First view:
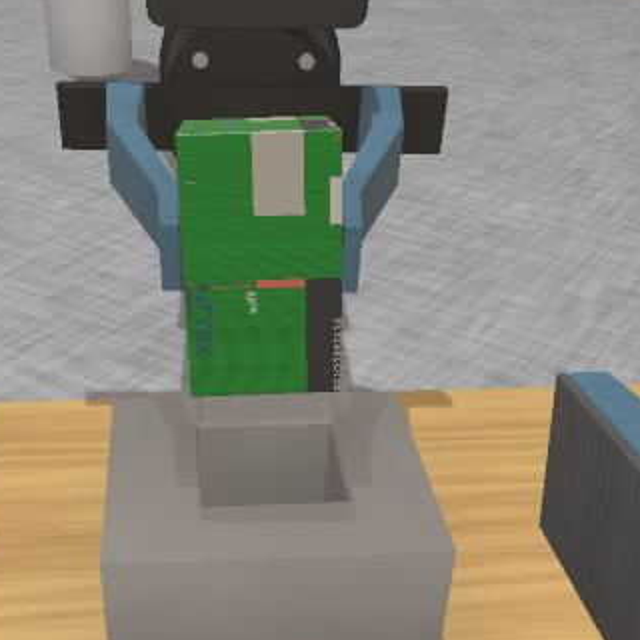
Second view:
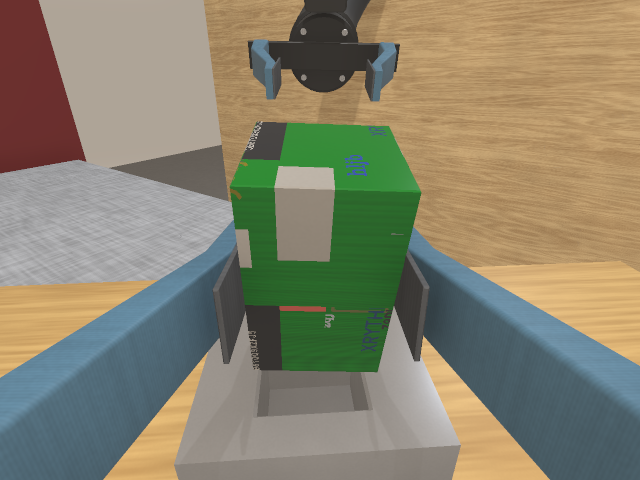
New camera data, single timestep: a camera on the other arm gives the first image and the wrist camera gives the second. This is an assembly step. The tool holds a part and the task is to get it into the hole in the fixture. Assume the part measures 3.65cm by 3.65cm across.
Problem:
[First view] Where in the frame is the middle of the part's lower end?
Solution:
(264, 370)
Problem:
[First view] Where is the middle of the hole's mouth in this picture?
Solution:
(270, 459)
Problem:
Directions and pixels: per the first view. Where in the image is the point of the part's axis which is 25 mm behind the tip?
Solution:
(261, 275)
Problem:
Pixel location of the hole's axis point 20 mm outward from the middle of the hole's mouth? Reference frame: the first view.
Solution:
(272, 395)
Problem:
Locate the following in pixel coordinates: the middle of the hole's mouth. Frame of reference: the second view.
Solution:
(310, 367)
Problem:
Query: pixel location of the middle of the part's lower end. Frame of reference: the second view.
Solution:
(315, 322)
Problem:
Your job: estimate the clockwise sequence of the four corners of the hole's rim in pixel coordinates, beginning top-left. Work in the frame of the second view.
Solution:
(264, 336), (352, 332), (369, 407), (256, 414)
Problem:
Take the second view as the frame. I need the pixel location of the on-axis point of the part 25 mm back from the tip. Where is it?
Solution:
(318, 266)
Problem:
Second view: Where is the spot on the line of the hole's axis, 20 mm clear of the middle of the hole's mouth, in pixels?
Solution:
(309, 325)
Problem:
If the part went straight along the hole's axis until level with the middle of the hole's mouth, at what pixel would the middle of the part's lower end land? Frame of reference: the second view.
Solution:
(316, 376)
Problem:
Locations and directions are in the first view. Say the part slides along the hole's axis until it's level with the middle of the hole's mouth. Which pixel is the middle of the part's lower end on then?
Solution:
(262, 450)
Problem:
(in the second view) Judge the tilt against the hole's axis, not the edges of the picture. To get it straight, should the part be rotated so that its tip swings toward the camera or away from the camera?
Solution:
Toward the camera
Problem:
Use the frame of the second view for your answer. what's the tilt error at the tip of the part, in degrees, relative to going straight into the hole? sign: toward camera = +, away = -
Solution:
-11°
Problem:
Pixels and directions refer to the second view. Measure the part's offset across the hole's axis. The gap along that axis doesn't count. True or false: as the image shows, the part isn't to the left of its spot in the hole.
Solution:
True
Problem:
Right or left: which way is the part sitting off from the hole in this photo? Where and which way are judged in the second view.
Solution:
right
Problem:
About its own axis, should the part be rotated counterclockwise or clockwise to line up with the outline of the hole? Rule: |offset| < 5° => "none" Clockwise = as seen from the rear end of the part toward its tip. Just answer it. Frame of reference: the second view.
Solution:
none
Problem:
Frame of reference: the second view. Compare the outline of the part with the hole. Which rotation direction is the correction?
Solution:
Counterclockwise
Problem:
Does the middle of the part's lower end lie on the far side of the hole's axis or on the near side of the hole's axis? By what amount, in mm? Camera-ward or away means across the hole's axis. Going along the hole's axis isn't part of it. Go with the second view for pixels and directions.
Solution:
4.5 mm to the near side
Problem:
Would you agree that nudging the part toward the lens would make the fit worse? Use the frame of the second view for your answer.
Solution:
Yes
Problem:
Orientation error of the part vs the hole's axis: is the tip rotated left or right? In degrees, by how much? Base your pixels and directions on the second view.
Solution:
2° left
